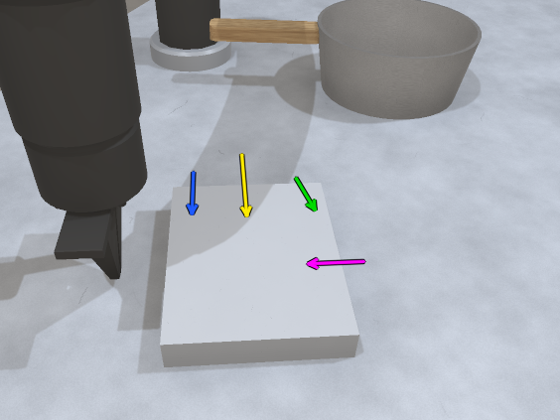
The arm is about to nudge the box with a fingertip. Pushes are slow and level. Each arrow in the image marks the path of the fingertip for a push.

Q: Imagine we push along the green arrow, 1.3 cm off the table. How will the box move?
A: It slides, and turns clockwise by about 15° (seen from above).
